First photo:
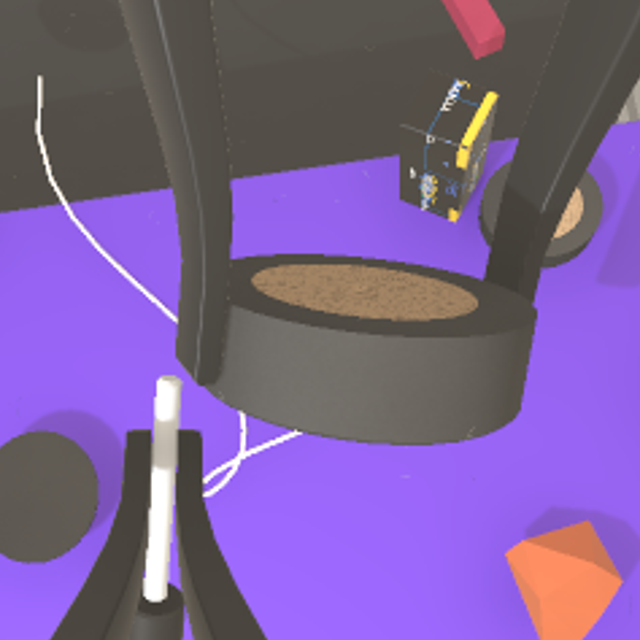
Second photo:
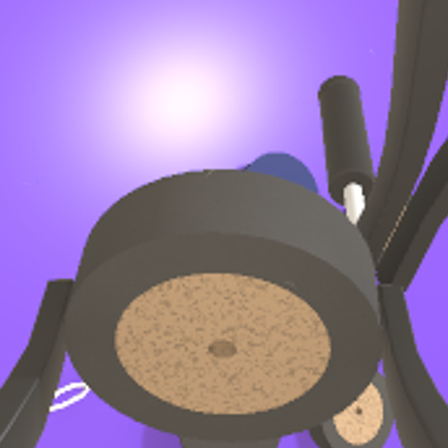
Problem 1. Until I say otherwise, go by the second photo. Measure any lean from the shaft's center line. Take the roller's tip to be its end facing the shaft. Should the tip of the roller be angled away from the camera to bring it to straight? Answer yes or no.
yes
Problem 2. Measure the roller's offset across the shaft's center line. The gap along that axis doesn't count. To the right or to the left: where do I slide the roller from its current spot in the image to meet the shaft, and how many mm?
To the right, 27.0 mm
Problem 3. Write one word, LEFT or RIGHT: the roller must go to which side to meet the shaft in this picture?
RIGHT
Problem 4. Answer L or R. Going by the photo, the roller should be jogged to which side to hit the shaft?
R
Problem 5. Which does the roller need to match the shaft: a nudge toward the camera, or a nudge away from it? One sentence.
It needs a nudge away from the camera.
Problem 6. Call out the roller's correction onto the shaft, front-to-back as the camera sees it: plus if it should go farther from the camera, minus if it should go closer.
+15.2 mm
